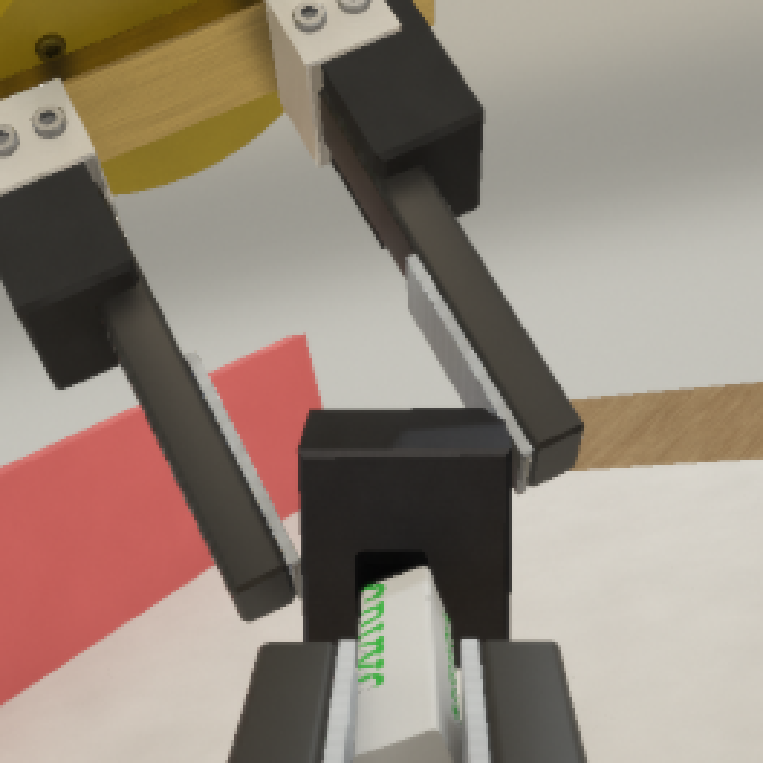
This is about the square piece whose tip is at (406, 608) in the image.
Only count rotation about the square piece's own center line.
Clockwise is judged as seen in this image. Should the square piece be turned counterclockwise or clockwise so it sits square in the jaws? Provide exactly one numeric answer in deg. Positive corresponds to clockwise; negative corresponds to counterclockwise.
20
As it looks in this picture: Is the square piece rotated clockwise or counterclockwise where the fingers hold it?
counterclockwise
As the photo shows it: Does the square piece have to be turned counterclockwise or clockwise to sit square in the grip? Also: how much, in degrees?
clockwise, 20°
